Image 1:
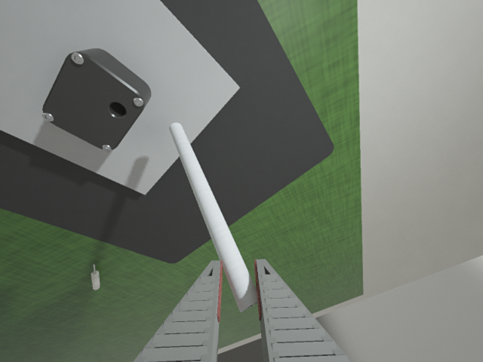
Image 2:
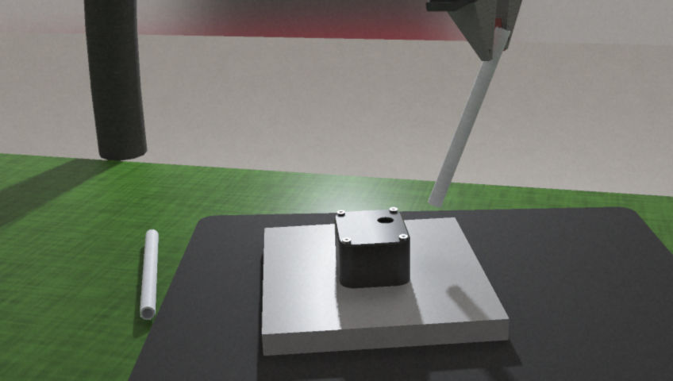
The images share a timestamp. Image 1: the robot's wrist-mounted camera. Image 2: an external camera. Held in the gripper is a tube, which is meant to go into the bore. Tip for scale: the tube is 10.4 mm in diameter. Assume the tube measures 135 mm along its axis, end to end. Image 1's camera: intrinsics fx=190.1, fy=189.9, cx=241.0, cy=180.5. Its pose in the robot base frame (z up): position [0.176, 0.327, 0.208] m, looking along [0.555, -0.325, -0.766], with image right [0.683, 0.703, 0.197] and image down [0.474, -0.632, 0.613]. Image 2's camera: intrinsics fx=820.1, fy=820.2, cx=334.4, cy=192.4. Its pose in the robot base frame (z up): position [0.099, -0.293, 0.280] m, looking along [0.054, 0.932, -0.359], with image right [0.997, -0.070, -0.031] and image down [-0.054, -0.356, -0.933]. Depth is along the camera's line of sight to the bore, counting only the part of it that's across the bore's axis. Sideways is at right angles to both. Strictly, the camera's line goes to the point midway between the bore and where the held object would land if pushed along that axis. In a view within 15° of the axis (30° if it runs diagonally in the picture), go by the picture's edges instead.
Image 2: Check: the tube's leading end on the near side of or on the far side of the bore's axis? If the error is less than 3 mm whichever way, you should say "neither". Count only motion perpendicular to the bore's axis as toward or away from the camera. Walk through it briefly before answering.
Image 2: leading end at (434, 204), bore at (385, 220)
Image 1: leading end at (175, 128), bore at (117, 110)
Let g be the gap along the axis, d the offset away from image 2's camera, and s the offset to the right in image 2
s ≈ 35.7 mm
In image 2 it looks 11.6 mm out along the axis: 0.92 g + 0.39 d - 0.01 s = 11.6
In image 1 it looks -17.9 mm out along the axis: 0.44 g - 0.9 d + 0.03 s = -17.9
Solving: g = 3.4 mm, d = 22.7 mm
=> Far side
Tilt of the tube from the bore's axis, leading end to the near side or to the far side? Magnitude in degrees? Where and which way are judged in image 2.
4° to the near side
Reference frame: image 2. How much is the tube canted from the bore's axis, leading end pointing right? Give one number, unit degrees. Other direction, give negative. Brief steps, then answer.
Leading end at (434, 204)
50 mm back along its center line: (458, 142)
If it were straight, that would be at (435, 139)
The difference has a component of 23.7 px right
At about 1.4 px/mm, that's 23.7 / 1.4 = 16.9 mm
Its tail end leans asin(16.9 / 50) = 20° that way, so its leading end points left
=> -20
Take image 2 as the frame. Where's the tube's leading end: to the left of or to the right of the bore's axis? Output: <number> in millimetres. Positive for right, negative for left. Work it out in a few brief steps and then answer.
Leading end at (434, 204), bore at (385, 220)
Gap along the axis ≈ 3.4 mm
Pushed straight in, it lands at (434, 208)
Its miss has a component of 49.0 px right
Scale that way ≈ 1.37 px/mm
Offset = 49.0 / 1.37 = 35.8 mm
=> 35.8
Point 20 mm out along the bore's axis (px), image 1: (108, 120)
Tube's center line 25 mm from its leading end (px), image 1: (183, 147)
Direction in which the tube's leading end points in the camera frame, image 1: [-0.43, -0.73, 0.53]
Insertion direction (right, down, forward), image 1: [-0.20, -0.61, 0.77]
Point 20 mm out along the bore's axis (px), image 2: (385, 194)
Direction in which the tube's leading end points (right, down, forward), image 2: [-0.32, 0.90, 0.31]
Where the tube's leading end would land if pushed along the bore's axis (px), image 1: (175, 126)
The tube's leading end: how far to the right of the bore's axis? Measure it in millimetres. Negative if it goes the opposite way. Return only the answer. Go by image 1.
40.8
